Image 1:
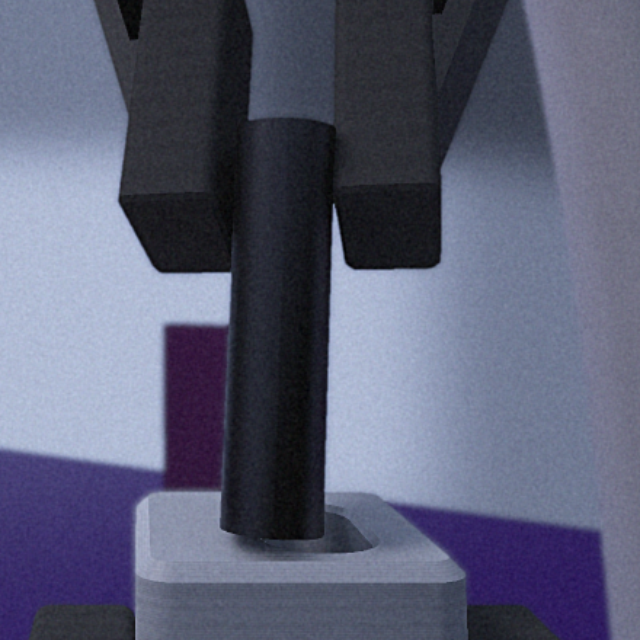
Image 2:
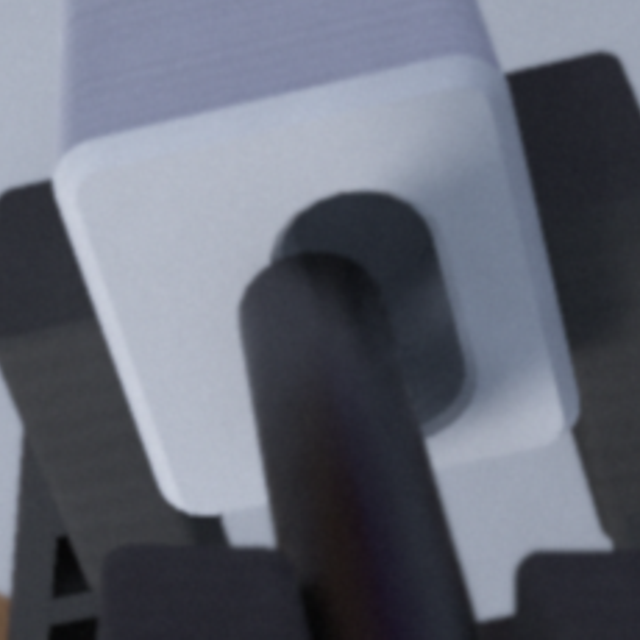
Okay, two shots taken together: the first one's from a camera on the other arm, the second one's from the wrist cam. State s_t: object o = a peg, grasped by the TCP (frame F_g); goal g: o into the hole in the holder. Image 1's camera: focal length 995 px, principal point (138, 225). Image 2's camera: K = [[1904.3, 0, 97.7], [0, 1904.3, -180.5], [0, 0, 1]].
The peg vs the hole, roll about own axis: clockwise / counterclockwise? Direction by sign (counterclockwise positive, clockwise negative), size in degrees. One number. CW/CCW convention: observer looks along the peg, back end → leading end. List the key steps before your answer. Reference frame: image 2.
Across its leading end, its midline runs from (249, 391) to (393, 368)
Matched to the hole, that would run from (250, 397) to (392, 361)
So it's rolled about 6° clockwise
So: -6

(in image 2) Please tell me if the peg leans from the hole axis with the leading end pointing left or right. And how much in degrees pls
3° left

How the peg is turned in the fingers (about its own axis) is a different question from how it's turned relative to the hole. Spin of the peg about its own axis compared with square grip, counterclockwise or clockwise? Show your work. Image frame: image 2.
Across its leading end, its midline runs from (249, 391) to (393, 368)
Square in the fingers, that would run from (248, 381) to (394, 378)
So it's rolled about 10° counterclockwise
So: Counterclockwise

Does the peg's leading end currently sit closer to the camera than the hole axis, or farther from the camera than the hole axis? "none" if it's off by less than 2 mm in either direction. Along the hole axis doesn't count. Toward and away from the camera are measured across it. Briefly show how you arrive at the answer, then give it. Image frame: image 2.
Image 2: leading end at (321, 379), hole at (375, 321)
Image 1: leading end at (270, 522), hole at (310, 525)
Let g be the gap along the axis, d the offset away from image 2's camera, and s the offset to the right in image 2
s ≈ -4.0 mm
In image 2 it looks 3.0 mm out along the axis: 0.65 g + 0.76 d + 0.02 s = 3.0
In image 1 it looks 0.1 mm out along the axis: 0.97 g - 0.22 d + 0.02 s = 0.1
Solving: g = 0.9 mm, d = 3.3 mm
So: Farther

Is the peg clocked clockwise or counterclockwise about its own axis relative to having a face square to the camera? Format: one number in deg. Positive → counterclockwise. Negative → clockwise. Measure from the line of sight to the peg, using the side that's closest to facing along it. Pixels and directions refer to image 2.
-3

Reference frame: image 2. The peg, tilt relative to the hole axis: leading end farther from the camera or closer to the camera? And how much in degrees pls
4° farther

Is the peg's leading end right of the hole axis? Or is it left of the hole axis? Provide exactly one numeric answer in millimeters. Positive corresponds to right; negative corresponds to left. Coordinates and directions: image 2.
-4.0

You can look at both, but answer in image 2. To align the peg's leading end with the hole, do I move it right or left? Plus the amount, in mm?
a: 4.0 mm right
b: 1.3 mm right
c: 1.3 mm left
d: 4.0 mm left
a

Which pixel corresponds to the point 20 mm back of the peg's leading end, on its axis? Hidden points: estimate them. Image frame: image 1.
(277, 313)

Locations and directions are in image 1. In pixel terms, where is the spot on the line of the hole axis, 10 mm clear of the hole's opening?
(308, 422)

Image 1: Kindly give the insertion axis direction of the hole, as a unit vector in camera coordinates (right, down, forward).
[0.00, 1.00, -0.06]

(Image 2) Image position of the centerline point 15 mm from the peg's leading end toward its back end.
(358, 543)

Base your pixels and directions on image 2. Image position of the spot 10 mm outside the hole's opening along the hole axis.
(397, 434)

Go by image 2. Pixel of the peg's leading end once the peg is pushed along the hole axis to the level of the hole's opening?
(319, 369)

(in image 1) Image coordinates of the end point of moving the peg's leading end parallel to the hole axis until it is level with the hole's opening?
(270, 532)

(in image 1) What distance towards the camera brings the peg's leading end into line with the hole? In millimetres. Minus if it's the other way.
-3.5

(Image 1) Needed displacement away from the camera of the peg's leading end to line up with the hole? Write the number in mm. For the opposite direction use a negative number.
3.5
